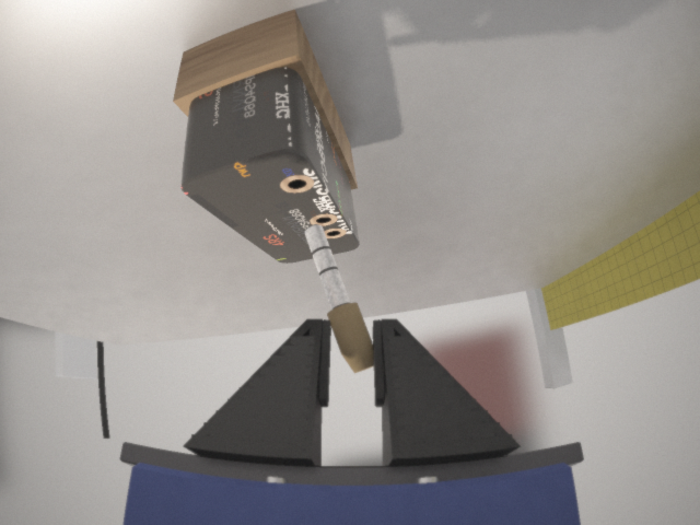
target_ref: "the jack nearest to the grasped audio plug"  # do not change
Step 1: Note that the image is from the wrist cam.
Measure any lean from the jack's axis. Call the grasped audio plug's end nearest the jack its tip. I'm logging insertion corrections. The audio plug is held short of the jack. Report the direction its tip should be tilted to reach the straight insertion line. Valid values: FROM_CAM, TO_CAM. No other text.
TO_CAM
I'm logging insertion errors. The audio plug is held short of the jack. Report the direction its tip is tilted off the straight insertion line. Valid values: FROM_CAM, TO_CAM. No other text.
FROM_CAM
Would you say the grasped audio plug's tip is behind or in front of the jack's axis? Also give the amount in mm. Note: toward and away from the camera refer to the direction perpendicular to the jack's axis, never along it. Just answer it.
behind, 4.1 mm
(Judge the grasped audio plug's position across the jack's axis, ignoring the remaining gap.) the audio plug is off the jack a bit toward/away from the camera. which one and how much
away, 4.1 mm
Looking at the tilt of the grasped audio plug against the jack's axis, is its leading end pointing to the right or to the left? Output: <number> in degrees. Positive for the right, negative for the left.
-12
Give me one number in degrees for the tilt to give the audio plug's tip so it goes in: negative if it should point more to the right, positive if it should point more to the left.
-12°
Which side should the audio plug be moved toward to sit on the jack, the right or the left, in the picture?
left
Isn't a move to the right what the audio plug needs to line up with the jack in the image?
No
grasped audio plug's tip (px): (312, 227)
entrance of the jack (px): (297, 184)
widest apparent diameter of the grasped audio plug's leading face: 13 px
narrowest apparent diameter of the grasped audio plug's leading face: 6 px
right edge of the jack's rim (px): (306, 183)
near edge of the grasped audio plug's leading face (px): (312, 224)
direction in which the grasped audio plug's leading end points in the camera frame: [-0.34, -0.88, 0.32]
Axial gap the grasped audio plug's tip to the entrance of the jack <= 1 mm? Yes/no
no
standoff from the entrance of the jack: 15.3 mm
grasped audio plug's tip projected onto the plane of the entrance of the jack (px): (308, 188)
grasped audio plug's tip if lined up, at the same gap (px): (300, 224)
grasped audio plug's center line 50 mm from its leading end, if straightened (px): (331, 377)
